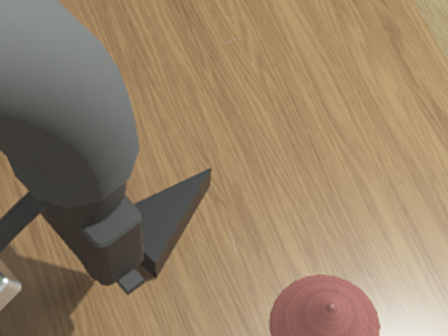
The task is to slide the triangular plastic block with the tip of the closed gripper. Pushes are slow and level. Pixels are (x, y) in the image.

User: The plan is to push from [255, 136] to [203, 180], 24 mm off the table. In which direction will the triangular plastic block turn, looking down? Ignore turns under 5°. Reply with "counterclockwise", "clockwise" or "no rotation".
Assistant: no rotation
